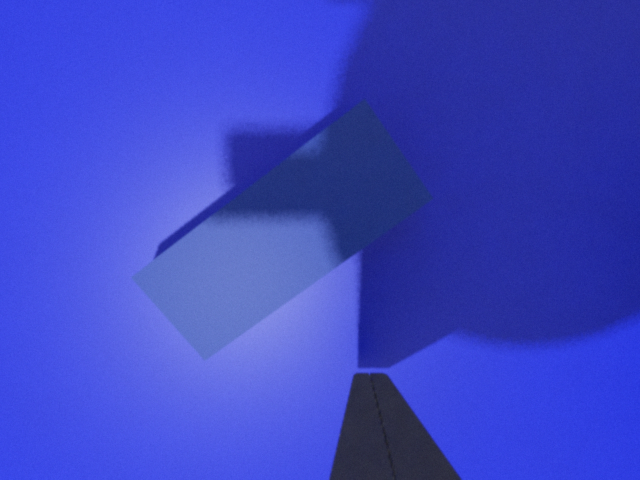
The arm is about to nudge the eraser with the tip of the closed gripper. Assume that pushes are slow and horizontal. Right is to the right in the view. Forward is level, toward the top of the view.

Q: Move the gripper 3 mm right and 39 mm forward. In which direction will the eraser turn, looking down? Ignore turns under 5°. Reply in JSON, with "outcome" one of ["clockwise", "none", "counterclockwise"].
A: {"outcome": "counterclockwise"}

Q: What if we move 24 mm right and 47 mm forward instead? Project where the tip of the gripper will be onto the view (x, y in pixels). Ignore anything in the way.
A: (513, 137)
